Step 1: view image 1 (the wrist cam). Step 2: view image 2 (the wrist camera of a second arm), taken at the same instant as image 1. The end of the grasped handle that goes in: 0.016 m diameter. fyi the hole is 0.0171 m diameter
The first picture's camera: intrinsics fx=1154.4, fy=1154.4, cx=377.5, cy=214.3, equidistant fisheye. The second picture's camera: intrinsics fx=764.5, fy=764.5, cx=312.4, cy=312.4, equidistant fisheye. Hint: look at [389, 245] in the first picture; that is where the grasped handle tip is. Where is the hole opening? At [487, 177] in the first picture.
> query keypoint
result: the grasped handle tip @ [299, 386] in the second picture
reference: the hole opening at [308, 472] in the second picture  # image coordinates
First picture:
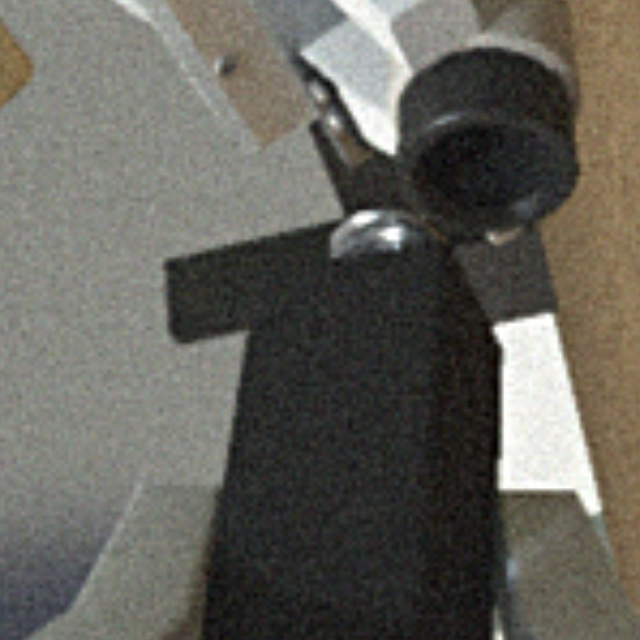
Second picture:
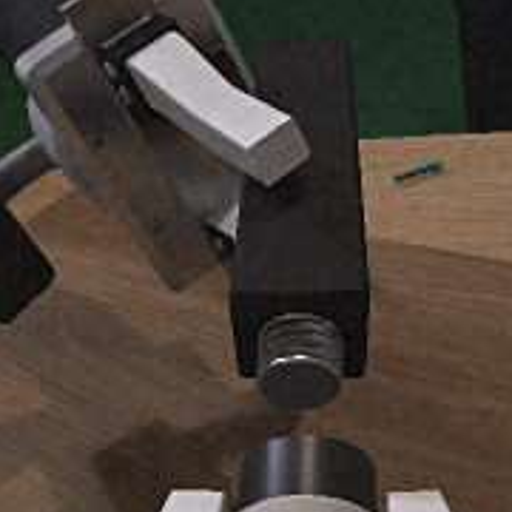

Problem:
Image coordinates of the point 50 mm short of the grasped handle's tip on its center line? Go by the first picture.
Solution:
[358, 599]
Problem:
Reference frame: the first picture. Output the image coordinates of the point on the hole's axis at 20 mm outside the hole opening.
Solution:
[492, 295]
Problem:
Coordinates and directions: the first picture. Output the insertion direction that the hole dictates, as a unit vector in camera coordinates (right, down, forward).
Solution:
[0.03, -0.76, 0.65]
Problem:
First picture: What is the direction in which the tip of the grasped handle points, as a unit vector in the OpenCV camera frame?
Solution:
[0.07, -0.76, 0.65]
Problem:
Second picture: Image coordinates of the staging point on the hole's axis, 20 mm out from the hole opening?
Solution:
[310, 388]
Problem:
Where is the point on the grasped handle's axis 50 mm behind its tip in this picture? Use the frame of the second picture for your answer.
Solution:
[303, 206]
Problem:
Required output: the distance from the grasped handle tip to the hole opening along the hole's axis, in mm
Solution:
9.6 mm
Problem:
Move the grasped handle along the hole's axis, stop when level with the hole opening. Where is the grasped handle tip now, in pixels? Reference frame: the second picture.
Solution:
[297, 430]
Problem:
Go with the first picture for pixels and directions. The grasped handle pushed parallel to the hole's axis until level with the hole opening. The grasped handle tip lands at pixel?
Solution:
[391, 191]
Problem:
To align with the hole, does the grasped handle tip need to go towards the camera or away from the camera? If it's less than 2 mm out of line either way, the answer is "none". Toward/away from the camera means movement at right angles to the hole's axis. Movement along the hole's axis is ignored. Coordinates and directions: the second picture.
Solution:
Away
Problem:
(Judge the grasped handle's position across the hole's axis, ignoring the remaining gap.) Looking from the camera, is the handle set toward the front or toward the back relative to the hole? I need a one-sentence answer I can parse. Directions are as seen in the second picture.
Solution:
It is set toward the front.
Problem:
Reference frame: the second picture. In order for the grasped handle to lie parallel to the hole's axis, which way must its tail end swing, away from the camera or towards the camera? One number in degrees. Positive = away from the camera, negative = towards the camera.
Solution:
2
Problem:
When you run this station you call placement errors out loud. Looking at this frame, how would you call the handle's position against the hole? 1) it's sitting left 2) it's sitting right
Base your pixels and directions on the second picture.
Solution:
1
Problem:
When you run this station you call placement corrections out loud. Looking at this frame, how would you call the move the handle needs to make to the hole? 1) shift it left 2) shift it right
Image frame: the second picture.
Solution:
2
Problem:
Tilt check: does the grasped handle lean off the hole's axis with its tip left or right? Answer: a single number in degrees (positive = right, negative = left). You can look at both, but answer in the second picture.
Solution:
1
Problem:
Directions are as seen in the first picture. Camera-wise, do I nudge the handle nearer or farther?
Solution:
nearer
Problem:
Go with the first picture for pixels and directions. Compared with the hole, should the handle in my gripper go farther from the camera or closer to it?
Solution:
It should go closer to the camera.
